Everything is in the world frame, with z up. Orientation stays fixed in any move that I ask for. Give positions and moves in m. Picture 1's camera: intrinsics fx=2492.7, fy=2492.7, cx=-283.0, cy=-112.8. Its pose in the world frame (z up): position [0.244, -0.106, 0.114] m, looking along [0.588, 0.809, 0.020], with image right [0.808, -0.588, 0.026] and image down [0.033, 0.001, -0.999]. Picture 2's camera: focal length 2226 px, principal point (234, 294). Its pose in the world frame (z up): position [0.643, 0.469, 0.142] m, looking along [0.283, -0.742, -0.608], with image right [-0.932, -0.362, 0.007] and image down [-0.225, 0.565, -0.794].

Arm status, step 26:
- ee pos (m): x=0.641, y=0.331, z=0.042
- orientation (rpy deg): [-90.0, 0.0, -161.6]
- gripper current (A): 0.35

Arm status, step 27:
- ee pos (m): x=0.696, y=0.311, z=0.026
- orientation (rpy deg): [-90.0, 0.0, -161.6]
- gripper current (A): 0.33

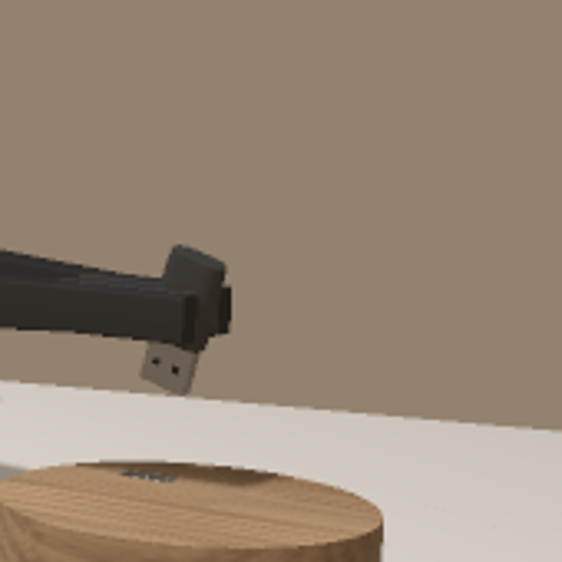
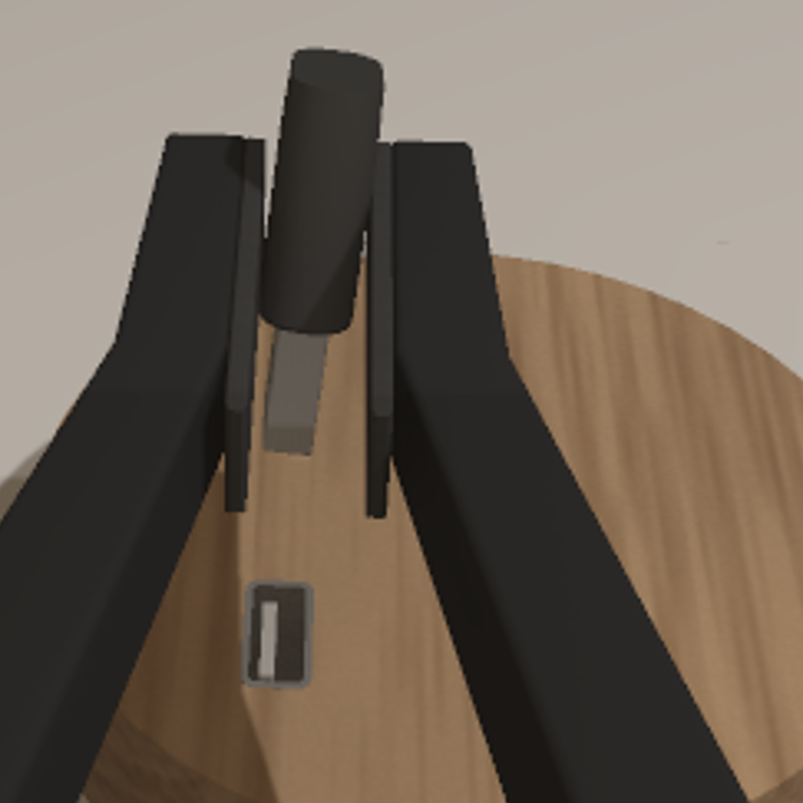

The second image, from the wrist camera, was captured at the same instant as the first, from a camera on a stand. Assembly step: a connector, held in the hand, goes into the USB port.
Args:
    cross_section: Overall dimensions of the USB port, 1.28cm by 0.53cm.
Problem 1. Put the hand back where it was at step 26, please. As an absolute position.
x=0.641, y=0.331, z=0.042

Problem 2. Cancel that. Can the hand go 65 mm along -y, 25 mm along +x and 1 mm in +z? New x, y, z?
x=0.721, y=0.246, z=0.027

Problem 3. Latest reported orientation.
[-90.0, 0.0, -161.6]
